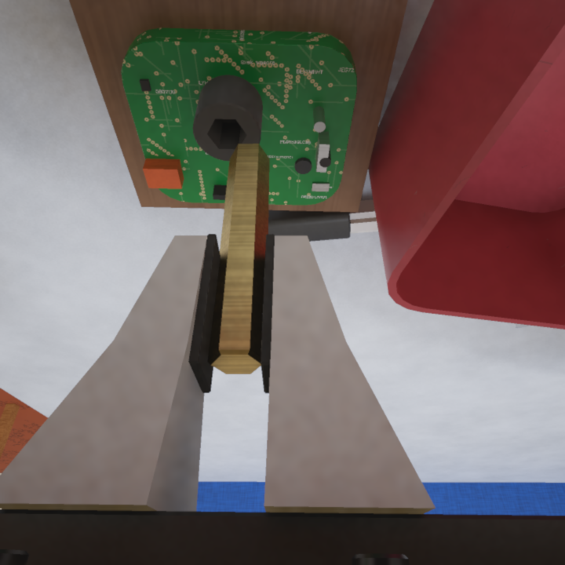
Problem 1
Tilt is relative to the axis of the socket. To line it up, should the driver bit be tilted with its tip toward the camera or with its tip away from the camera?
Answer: Tilt it 2° with its tip toward the camera.
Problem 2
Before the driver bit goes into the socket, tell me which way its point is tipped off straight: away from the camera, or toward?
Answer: Away
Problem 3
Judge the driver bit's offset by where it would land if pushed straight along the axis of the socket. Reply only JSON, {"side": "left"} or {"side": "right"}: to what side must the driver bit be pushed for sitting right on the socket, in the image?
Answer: {"side": "left"}
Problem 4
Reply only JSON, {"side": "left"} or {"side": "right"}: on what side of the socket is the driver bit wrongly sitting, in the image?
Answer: {"side": "right"}
